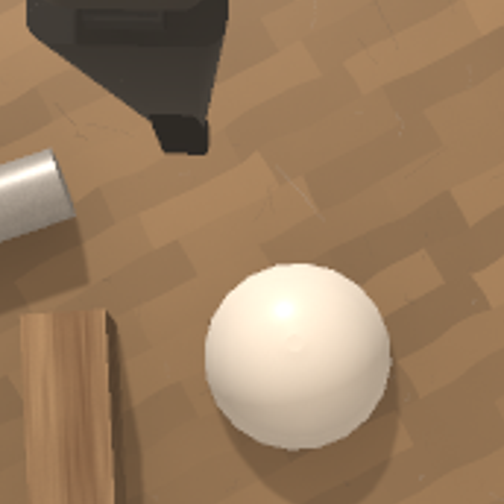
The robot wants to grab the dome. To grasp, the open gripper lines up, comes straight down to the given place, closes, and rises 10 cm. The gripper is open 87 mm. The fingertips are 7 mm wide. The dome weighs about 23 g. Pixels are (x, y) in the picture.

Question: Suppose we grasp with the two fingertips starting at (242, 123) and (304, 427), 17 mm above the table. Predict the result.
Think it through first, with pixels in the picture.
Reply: Way in: clear.
The fingers overlap it by 9 mm from their tips.
They meet a corner or a slope.
That's too steep for friction to hold.
Answer: It slips out of the fingers as they lift.
